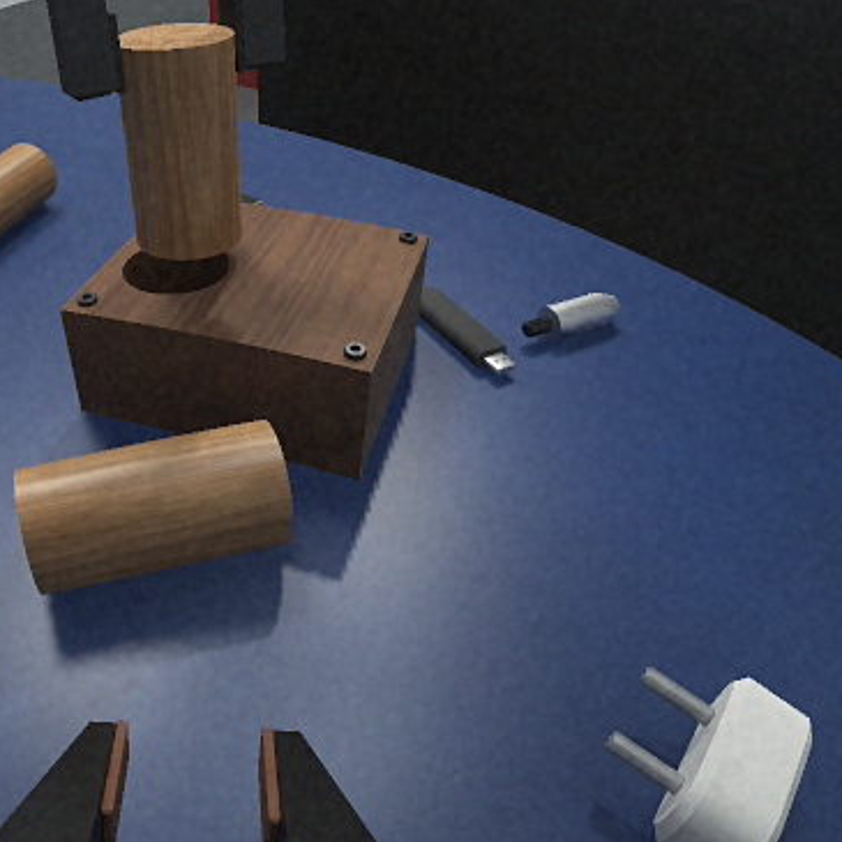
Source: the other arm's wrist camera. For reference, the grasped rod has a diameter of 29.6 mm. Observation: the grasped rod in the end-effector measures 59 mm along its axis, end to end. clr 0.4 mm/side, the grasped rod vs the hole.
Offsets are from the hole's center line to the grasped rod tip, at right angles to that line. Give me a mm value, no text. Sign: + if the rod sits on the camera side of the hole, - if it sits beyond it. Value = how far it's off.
-5.5
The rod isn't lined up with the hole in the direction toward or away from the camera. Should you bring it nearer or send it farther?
Nearer
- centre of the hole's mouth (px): (175, 266)
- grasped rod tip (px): (189, 234)
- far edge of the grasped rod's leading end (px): (186, 212)
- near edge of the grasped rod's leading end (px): (191, 259)
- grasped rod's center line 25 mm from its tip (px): (182, 154)
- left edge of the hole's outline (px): (122, 271)
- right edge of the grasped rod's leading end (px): (241, 231)
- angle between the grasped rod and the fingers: 4°
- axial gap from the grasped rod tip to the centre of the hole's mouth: 7.0 mm
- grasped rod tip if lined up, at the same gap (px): (173, 245)
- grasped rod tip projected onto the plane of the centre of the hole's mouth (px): (190, 255)
